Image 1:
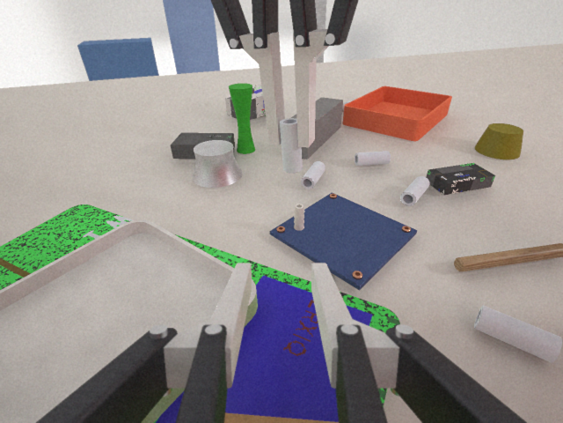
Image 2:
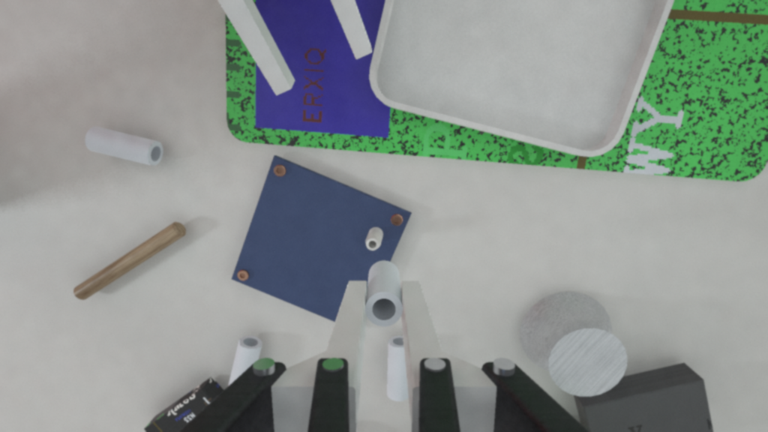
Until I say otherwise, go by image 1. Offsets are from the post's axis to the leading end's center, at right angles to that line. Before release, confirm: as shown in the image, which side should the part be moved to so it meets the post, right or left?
Right
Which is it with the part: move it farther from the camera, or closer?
Move it closer to the camera, 7.5 mm.
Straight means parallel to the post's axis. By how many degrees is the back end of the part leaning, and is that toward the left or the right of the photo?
4°, toward the left.
